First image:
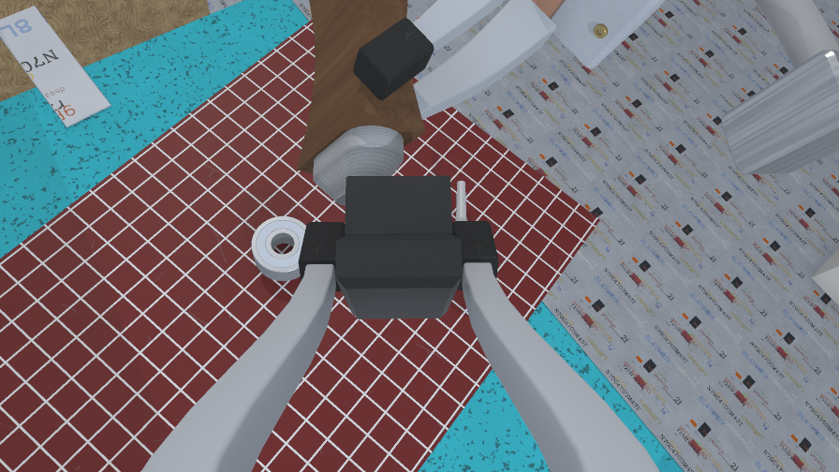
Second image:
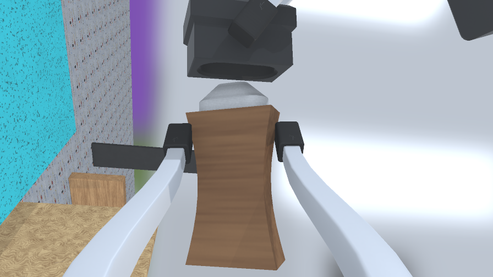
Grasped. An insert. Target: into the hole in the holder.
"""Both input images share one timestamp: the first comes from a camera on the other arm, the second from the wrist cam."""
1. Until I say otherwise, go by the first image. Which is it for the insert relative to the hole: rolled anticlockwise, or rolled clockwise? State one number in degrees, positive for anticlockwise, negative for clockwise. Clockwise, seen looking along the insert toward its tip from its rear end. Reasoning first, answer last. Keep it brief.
Across its tip, its midline runs from [344, 194] to [367, 199]
Matched to the hole, that would run from [342, 197] to [369, 197]
So it's rolled about 34° anticlockwise
Final answer: +34

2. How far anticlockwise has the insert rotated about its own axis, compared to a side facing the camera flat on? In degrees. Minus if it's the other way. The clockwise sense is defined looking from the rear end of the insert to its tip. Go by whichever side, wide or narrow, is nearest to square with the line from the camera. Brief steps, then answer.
Across its tip, its midline runs from [344, 194] to [367, 199]
Square to the camera, that would run from [342, 196] to [369, 197]
So it's rolled about 29° anticlockwise
Final answer: +29

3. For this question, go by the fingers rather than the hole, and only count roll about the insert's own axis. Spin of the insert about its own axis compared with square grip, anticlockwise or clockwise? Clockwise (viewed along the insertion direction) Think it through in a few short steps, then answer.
Across its tip, its midline runs from [344, 194] to [367, 199]
Square in the fingers, that would run from [342, 196] to [369, 198]
So it's rolled about 19° anticlockwise
Final answer: anticlockwise
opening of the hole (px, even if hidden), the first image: [398, 206]
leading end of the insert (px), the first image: [356, 197]
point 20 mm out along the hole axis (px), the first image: [397, 131]
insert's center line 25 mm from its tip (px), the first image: [357, 105]
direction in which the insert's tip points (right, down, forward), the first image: [0.02, 0.95, -0.31]
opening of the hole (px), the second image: [237, 71]
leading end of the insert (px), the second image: [232, 84]
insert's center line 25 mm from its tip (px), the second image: [234, 144]
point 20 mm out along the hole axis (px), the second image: [239, 122]
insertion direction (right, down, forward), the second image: [-0.02, -0.99, 0.13]
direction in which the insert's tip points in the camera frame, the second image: [-0.02, -0.99, 0.13]
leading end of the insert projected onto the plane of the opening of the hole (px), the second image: [232, 79]
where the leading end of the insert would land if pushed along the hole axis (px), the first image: [356, 205]
